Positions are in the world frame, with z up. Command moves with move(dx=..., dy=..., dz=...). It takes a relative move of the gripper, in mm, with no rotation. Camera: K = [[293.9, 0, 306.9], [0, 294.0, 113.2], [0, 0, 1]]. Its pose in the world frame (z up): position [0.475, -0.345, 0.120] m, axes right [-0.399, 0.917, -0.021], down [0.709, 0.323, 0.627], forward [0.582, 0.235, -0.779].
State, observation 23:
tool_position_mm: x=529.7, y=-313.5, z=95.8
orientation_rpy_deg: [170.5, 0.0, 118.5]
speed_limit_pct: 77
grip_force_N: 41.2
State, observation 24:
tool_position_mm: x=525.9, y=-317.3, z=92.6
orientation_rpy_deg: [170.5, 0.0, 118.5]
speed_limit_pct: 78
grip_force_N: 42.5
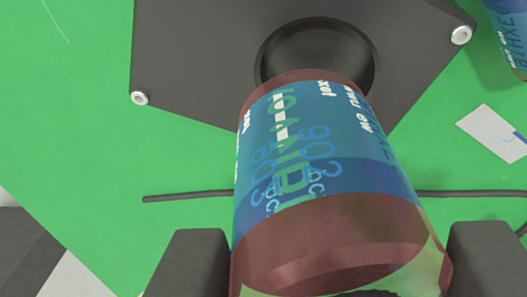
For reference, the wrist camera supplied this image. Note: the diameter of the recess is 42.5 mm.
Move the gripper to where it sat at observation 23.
move(dx=3.8, dy=3.8, dz=3.2)
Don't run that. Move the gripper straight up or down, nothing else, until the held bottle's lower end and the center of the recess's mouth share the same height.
move(dx=0.0, dy=0.0, dz=-20.3)
